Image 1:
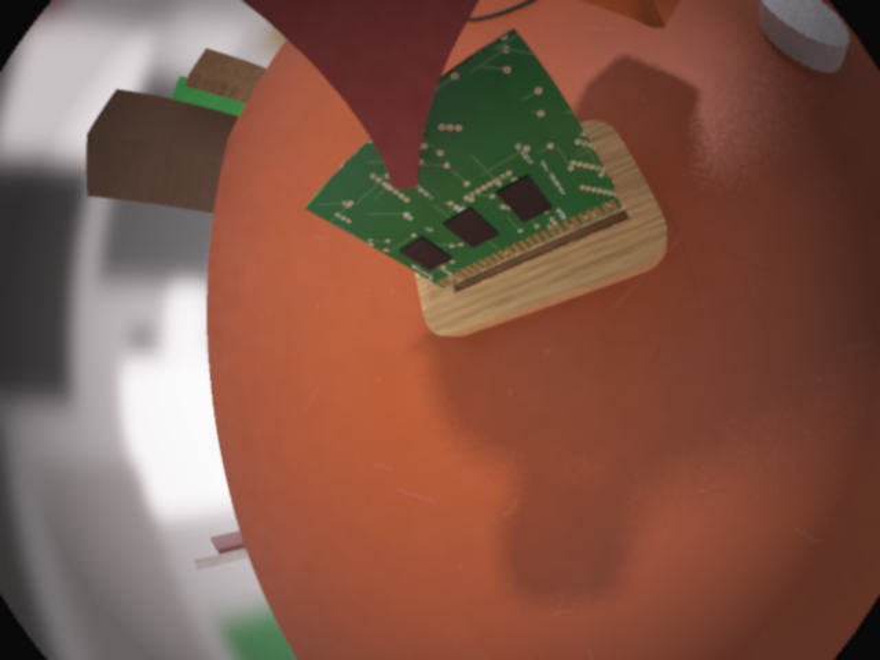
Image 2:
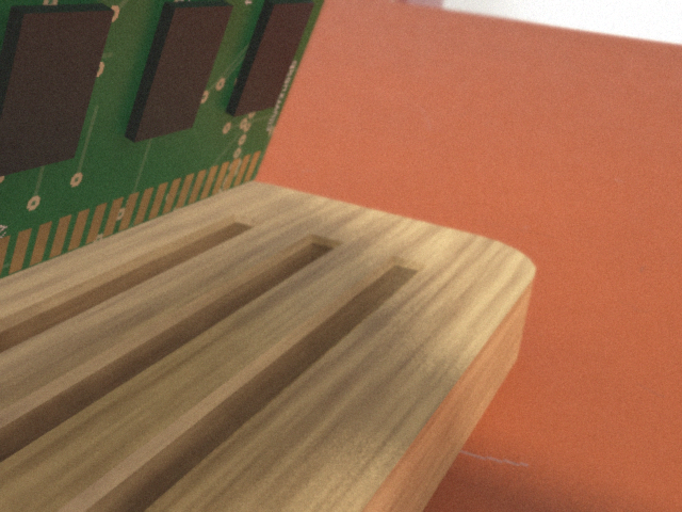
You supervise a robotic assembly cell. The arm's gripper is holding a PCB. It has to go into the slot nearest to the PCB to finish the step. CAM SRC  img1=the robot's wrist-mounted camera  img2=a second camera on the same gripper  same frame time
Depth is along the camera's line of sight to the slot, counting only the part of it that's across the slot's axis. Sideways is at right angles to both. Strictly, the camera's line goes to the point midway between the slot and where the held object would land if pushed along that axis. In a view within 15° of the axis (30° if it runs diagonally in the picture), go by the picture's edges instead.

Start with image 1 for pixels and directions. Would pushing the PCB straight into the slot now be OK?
Not yet. Swing the PCB's rear end 11° down in the image and 14° toward the camera, pivoting on its leading end. Then slide it straight in.
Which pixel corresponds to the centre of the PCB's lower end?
(523, 249)
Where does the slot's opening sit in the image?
(532, 253)
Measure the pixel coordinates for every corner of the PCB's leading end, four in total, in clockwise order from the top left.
(445, 283), (617, 205), (619, 209), (445, 288)
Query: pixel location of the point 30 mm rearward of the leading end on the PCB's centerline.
(444, 174)
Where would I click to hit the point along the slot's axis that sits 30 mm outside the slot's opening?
(467, 216)
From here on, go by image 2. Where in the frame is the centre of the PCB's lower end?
(74, 243)
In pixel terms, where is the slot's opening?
(72, 301)
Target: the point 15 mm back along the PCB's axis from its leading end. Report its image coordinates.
(124, 71)
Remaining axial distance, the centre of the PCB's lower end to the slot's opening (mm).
4.9 mm
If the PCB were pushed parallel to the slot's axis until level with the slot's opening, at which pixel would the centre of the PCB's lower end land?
(75, 299)
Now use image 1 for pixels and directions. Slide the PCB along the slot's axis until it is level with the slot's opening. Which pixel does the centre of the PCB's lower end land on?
(531, 253)
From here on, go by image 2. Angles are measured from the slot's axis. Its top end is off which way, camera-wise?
Toward the camera.
